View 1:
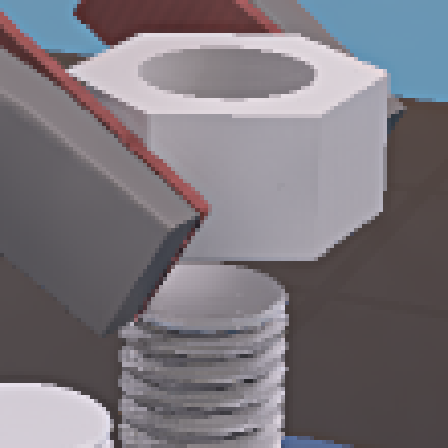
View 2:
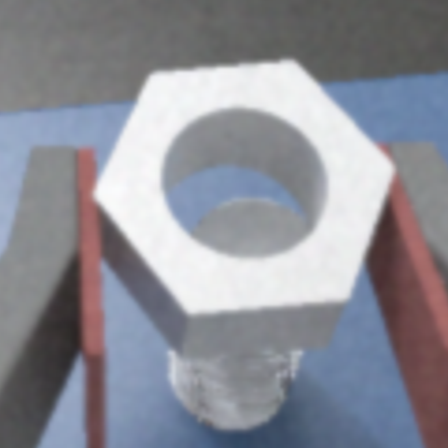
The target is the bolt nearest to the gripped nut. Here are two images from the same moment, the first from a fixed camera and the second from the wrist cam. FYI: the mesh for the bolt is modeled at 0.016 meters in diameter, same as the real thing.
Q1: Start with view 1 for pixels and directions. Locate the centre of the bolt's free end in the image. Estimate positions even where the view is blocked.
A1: x=204, y=290

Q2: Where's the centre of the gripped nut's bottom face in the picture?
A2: x=223, y=212

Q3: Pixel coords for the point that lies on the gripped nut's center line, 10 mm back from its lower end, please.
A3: x=225, y=109

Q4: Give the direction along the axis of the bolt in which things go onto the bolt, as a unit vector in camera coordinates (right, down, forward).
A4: [0.00, 0.95, 0.31]

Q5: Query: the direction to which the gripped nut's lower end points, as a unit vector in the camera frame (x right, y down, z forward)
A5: [0.00, 0.95, 0.31]

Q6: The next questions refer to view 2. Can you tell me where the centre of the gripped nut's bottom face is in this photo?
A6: x=232, y=236

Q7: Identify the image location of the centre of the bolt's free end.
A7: x=256, y=260

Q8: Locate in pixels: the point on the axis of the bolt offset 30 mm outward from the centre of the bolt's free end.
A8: x=288, y=134

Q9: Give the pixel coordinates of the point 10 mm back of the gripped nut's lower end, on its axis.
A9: x=241, y=196

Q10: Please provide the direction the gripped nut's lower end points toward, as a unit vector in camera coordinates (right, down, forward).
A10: [0.06, 0.57, 0.82]

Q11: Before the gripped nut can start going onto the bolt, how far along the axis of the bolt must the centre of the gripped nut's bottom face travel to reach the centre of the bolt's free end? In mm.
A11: 7 mm

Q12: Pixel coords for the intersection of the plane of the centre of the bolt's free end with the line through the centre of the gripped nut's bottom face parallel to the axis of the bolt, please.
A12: x=227, y=261

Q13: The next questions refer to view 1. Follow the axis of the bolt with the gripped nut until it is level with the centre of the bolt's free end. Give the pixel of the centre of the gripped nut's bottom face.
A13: x=221, y=280

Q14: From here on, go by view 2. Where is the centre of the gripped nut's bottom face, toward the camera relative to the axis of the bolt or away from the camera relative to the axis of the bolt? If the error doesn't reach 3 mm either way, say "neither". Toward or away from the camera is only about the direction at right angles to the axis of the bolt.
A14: neither

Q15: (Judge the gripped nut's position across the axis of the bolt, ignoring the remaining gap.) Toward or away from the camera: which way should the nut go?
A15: Away from the camera

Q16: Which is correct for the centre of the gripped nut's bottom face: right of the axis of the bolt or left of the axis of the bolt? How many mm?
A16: Left, 3 mm

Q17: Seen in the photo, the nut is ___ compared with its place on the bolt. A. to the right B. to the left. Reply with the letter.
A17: B

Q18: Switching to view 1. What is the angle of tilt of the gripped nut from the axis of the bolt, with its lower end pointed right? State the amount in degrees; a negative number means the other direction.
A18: 0

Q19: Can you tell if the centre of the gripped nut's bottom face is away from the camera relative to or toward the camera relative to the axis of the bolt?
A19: Away

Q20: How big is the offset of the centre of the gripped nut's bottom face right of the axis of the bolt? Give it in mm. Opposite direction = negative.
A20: 2

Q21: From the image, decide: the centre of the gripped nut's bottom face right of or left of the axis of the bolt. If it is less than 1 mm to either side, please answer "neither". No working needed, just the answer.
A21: Right
